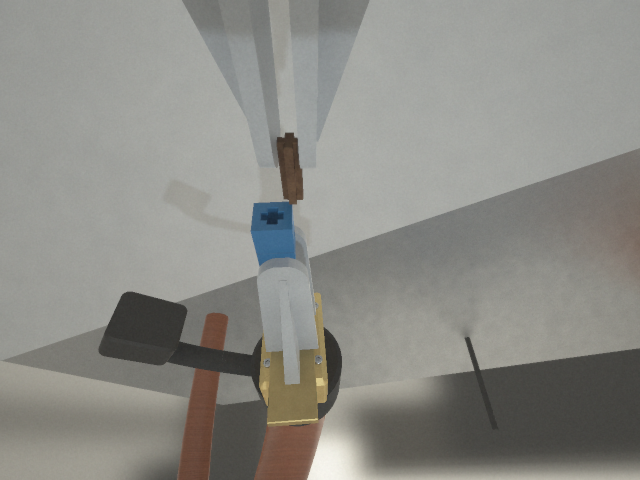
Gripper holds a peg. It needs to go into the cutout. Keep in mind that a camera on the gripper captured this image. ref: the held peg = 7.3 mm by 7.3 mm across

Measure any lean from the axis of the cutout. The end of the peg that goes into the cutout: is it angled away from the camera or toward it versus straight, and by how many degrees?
Away from the camera, 10°
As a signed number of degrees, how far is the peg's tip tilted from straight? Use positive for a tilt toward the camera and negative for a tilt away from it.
-10°
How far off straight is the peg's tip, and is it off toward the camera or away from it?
10°, away from the camera
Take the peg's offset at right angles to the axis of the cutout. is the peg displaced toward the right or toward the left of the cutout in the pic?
toward the right
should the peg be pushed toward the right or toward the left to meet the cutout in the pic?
toward the left
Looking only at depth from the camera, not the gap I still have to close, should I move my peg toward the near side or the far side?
Toward the near side.
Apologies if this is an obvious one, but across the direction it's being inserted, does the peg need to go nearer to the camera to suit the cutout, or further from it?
nearer
